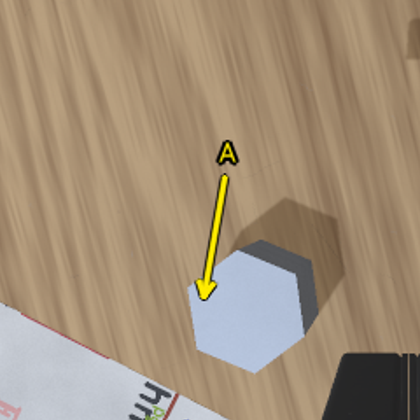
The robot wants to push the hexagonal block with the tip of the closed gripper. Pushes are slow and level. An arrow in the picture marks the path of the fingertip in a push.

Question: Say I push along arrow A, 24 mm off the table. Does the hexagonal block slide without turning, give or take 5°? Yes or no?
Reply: No

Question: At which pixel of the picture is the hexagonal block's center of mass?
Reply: (258, 301)
